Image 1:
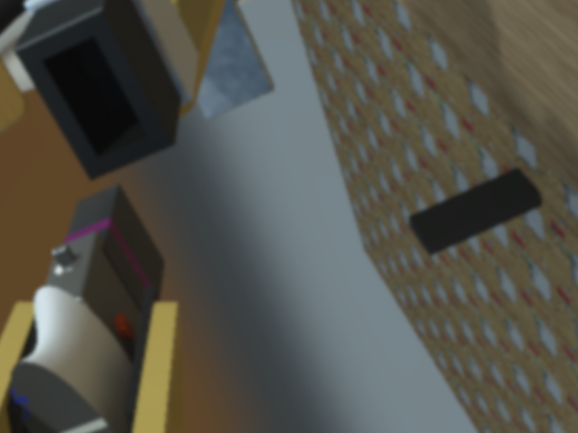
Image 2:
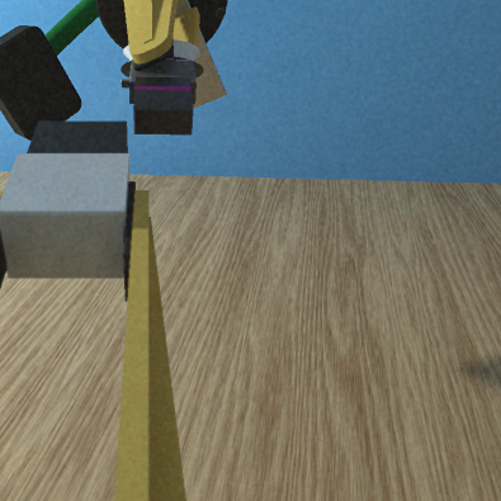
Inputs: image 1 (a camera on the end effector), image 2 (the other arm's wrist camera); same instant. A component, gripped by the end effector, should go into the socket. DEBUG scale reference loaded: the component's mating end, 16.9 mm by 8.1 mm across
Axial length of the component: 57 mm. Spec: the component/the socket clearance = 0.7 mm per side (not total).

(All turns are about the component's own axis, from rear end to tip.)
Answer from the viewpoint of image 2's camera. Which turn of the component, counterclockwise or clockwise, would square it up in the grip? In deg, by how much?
25° counterclockwise
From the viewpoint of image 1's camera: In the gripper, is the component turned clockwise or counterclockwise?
counterclockwise
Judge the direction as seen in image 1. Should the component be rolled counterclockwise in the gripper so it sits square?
no
